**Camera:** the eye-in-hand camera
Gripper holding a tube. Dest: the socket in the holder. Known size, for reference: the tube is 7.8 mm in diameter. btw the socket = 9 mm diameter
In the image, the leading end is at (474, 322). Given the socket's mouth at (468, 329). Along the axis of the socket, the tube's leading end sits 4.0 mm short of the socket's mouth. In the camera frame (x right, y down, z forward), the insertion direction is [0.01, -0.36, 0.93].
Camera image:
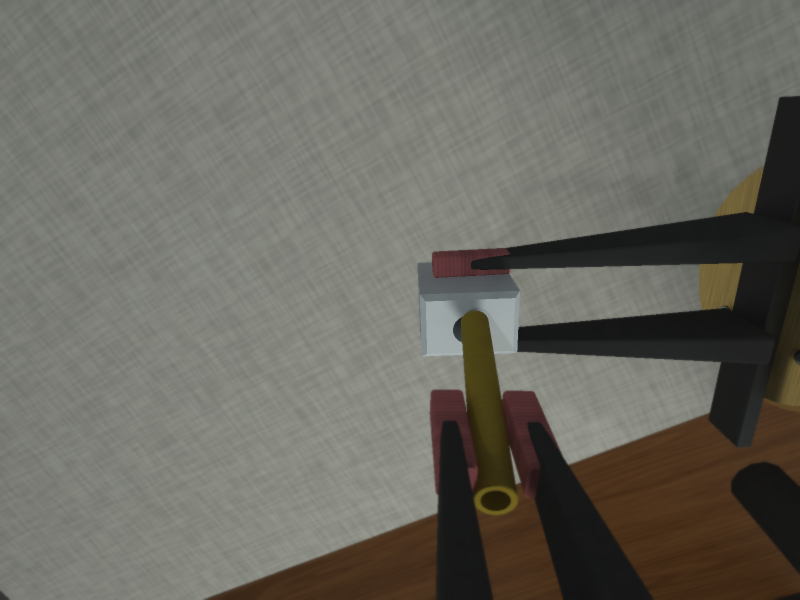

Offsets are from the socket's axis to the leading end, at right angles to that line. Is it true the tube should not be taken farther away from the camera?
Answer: No

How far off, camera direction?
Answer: 4 mm too close to the camera.
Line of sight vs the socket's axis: 26 degrees

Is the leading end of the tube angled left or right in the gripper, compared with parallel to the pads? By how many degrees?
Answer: 3 degrees right
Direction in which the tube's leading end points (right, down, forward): [0.07, -0.48, 0.87]
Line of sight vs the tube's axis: 31 degrees

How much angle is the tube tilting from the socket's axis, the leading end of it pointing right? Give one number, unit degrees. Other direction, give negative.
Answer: 6

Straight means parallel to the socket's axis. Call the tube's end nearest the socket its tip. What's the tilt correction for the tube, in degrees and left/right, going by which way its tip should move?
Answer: 6° left
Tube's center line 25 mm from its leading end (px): (481, 377)
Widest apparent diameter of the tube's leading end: 28 px
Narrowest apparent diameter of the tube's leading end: 23 px
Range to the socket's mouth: 14.4 cm

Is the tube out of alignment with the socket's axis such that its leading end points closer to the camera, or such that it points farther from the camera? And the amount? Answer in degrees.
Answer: 6 degrees closer

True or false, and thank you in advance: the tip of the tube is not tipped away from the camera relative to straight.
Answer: True
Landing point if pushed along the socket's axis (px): (472, 316)
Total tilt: 8 degrees
